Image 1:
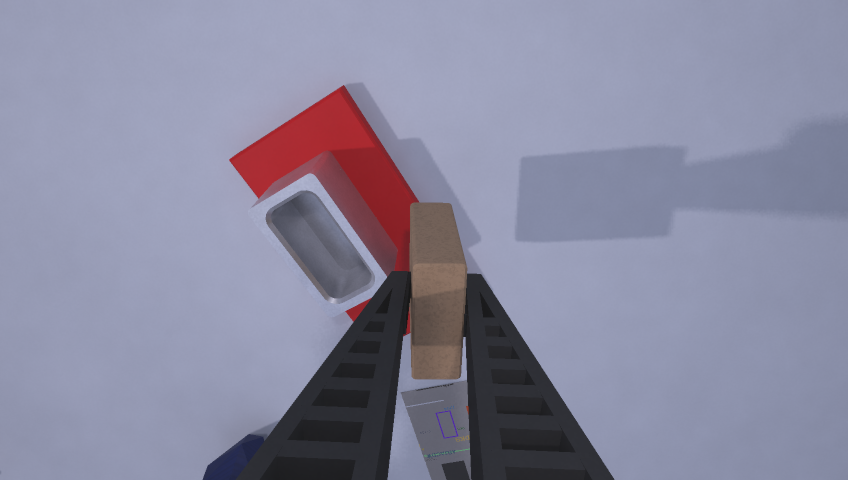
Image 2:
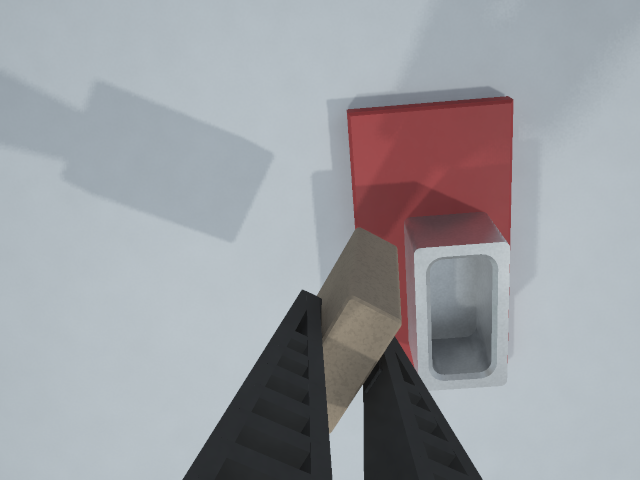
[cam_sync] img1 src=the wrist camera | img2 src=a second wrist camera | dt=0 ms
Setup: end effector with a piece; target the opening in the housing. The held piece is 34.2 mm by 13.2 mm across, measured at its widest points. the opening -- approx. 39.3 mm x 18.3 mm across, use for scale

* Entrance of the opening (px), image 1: [321, 249]
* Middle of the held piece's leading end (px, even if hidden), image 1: [429, 251]
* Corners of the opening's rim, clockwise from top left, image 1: [264, 216], [309, 190], [375, 281], [333, 304]
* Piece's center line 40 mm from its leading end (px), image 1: [437, 316]
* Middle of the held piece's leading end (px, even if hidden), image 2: [348, 285]
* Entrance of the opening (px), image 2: [462, 320]
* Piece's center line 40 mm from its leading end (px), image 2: [340, 358]
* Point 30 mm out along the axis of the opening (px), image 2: [485, 376]
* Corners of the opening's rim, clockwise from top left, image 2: [430, 262], [493, 257], [492, 374], [433, 378]
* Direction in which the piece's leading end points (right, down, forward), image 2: [0.08, -0.35, 0.93]
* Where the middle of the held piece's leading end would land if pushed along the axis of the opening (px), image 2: [348, 277]
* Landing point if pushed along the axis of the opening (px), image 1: [430, 244]
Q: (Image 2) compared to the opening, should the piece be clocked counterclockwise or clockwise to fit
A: counterclockwise
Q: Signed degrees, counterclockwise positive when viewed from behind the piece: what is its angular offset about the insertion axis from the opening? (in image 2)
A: -32
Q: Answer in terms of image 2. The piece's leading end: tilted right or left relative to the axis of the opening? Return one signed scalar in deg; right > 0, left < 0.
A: +4
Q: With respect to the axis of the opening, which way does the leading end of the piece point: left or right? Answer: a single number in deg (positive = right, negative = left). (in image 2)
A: +4
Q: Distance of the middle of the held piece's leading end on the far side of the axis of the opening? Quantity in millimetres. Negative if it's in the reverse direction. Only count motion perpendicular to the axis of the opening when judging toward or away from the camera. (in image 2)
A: -22.4
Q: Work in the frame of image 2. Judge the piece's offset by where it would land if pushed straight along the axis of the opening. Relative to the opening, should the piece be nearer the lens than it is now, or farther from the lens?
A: Farther
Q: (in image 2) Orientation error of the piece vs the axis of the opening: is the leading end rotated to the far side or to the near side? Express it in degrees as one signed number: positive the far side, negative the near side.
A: +2
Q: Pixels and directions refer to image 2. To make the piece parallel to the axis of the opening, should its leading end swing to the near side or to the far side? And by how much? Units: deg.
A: Near side, 2°
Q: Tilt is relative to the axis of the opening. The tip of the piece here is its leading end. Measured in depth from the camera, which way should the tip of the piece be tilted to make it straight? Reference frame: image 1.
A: Toward the camera
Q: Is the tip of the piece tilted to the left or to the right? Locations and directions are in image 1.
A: The tip is tilted to the left.
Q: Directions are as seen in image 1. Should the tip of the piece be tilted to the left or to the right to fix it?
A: The tip should be tilted to the right.
